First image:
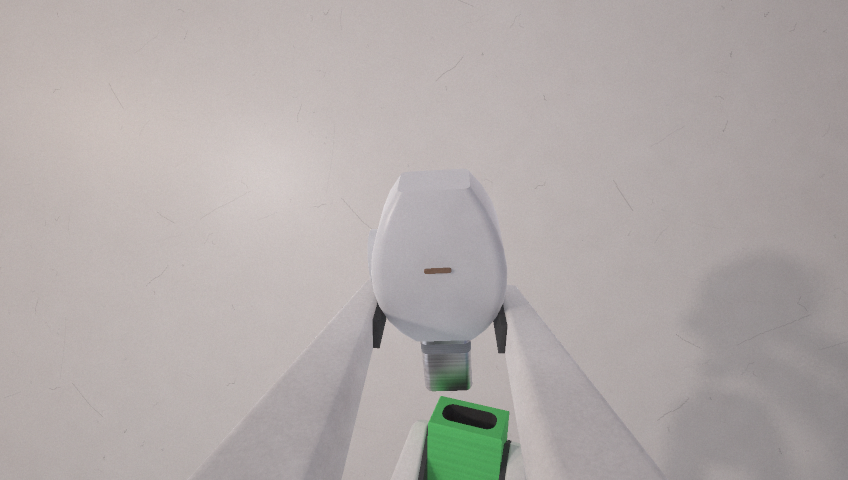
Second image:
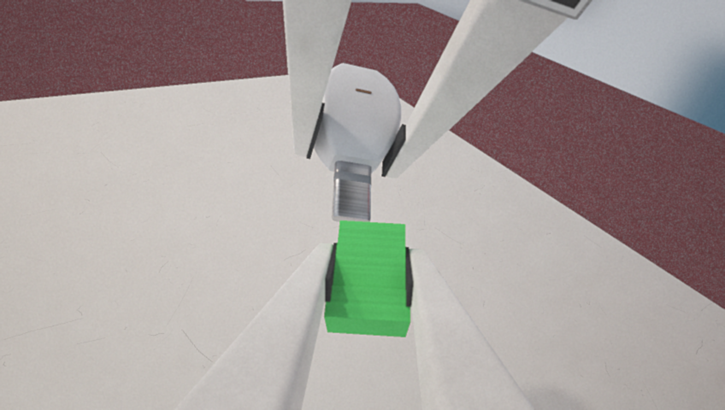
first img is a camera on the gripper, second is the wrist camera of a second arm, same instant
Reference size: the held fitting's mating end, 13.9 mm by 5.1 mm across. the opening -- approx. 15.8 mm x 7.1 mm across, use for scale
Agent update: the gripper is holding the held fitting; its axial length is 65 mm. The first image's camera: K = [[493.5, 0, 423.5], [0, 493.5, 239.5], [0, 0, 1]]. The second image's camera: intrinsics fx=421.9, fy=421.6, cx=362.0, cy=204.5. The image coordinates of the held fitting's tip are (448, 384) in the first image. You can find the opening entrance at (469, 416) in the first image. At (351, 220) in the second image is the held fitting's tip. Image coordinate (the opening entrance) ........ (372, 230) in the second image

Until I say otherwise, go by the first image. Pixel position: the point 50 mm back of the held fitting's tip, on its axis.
(438, 236)
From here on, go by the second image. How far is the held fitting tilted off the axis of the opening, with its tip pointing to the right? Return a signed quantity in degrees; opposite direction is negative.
2
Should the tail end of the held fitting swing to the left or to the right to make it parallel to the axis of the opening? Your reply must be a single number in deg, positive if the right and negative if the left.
2
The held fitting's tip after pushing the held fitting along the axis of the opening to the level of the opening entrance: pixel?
(349, 235)
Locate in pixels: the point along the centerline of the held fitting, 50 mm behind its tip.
(355, 106)
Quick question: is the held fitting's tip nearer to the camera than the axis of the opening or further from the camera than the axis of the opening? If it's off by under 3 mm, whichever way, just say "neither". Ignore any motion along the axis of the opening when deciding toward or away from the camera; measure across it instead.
further
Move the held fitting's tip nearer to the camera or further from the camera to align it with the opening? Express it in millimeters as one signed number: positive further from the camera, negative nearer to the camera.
-4.5
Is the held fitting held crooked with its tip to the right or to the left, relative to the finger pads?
right
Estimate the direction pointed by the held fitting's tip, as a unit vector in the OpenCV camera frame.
[-0.02, 0.90, -0.43]
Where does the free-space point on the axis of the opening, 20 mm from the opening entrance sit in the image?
(374, 182)
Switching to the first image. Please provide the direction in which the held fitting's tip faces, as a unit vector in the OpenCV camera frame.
[0.08, 0.87, 0.48]
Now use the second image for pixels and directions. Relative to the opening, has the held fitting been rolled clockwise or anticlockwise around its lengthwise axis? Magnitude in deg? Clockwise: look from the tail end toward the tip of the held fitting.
anticlockwise, 16°
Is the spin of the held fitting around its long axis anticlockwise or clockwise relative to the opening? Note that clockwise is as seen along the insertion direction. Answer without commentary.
anticlockwise
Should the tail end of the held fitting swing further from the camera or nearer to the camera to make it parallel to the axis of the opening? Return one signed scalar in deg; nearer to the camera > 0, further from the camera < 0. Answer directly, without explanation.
-7
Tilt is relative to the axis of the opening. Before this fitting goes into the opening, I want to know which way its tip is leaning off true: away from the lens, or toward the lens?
Away from the lens
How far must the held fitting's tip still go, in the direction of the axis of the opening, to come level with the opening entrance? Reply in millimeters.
6.0 mm
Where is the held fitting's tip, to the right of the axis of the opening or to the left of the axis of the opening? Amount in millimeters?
left, 7.4 mm
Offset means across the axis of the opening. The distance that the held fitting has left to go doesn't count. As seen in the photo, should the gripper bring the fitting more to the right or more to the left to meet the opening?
It should bring it more to the right.
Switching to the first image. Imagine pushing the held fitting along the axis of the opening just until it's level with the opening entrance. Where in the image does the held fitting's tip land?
(448, 401)
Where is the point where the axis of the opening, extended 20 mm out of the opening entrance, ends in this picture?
(472, 358)
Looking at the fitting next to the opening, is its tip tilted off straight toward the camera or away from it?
Its tip is tilted off away from the camera.
